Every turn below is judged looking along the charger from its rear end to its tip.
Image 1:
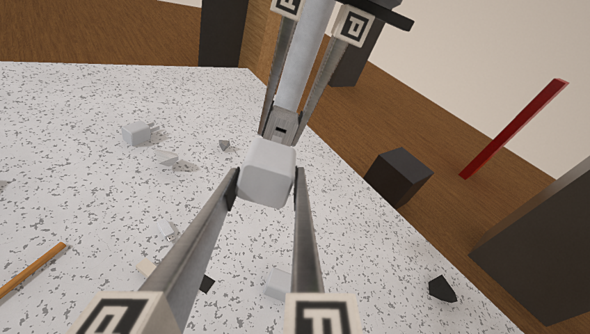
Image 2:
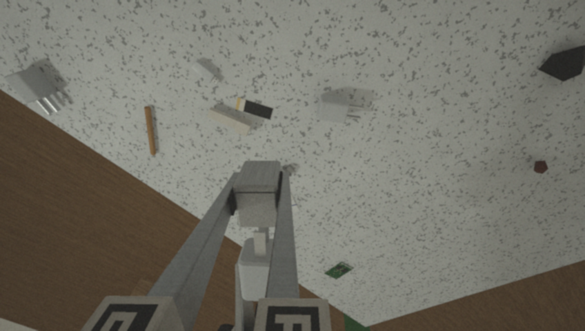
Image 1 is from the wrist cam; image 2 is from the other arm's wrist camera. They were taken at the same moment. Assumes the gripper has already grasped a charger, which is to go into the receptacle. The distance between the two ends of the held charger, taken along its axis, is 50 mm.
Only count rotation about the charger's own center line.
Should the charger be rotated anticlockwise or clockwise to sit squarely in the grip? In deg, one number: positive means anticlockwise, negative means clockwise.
+19.8

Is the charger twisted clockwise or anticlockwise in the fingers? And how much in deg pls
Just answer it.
Clockwise, 19.8 deg

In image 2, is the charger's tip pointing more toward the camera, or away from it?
Toward
